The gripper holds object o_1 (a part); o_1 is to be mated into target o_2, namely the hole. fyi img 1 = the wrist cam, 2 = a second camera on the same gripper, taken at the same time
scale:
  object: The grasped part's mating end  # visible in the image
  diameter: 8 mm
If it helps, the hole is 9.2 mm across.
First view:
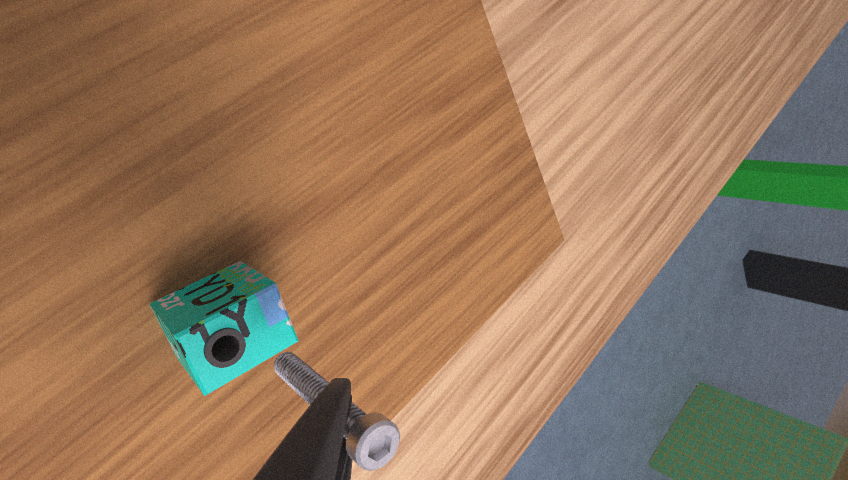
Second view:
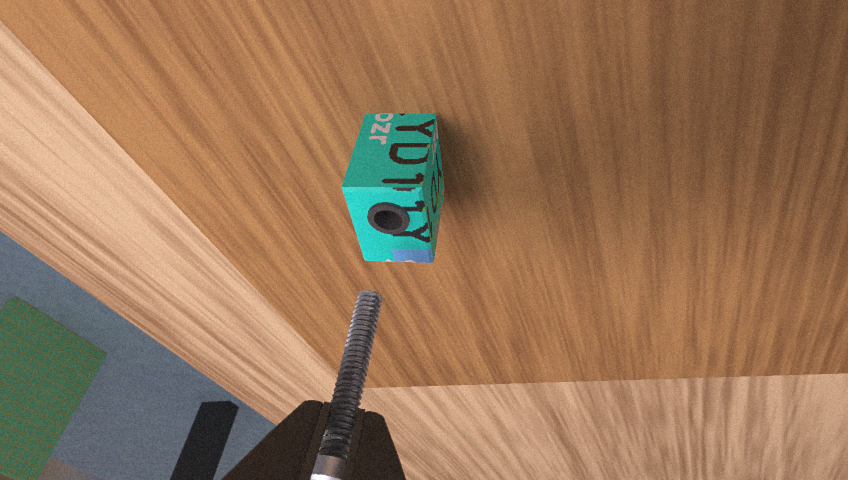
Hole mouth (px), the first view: (225,348)
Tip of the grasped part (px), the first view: (285,363)
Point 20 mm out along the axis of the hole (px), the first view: (247,370)
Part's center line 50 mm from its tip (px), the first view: (369,437)
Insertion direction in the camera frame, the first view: [-0.61, -0.18, 0.77]
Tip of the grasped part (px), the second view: (370,296)
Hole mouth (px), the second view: (388,220)
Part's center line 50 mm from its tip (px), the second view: (331,465)
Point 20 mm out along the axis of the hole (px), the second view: (376,271)
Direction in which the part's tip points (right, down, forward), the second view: [0.13, -0.76, 0.64]
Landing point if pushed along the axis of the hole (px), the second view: (383,242)
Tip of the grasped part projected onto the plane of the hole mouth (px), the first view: (259,340)
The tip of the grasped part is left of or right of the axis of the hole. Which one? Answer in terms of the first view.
Right
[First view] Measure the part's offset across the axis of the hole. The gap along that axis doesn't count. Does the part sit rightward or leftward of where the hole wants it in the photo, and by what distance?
Rightward, 11.4 mm
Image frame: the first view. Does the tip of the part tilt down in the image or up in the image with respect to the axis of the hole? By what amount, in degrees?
0°
